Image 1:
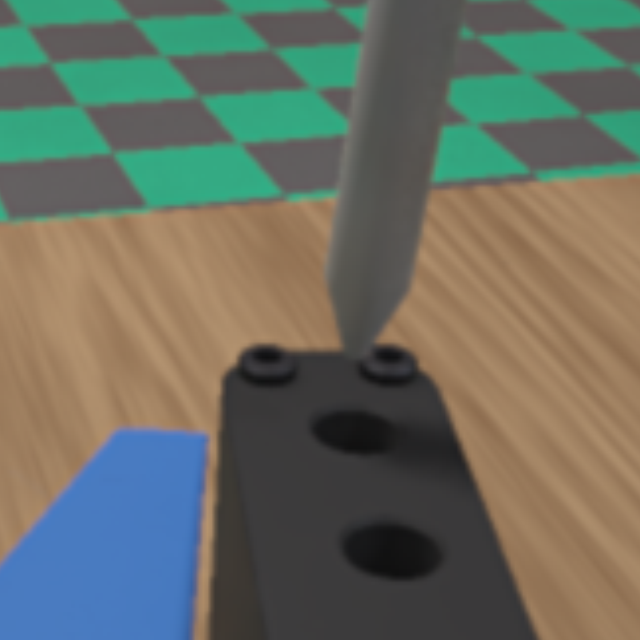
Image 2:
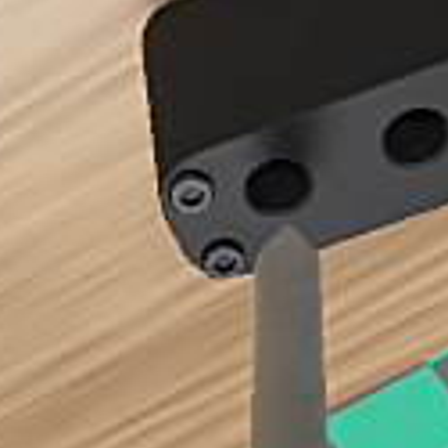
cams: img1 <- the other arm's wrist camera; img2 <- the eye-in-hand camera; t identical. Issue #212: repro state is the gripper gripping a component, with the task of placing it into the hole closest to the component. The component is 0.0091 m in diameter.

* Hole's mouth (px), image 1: (357, 428)
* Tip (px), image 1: (354, 355)
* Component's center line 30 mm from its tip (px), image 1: (407, 58)
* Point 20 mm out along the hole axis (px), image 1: (378, 256)
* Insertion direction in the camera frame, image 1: [-0.05, 0.79, 0.61]
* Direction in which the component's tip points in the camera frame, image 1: [-0.12, 0.86, 0.50]
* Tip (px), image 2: (287, 230)
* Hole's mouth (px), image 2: (279, 188)
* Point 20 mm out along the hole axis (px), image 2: (300, 275)
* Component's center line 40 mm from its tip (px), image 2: (289, 429)
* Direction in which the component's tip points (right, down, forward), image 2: [0.00, -0.61, 0.79]
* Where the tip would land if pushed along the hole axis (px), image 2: (279, 195)
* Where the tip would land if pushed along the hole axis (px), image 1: (346, 426)
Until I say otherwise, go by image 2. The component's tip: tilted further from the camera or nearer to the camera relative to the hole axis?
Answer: Further
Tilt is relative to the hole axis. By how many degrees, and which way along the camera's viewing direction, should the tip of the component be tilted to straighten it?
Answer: 4° toward the camera
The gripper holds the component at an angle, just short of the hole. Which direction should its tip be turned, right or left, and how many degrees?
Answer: Left, 8 degrees
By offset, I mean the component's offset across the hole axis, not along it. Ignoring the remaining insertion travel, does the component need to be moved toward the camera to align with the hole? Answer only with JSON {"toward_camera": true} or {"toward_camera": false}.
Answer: {"toward_camera": true}
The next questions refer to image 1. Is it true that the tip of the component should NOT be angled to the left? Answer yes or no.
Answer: yes
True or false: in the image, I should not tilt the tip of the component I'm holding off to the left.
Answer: True
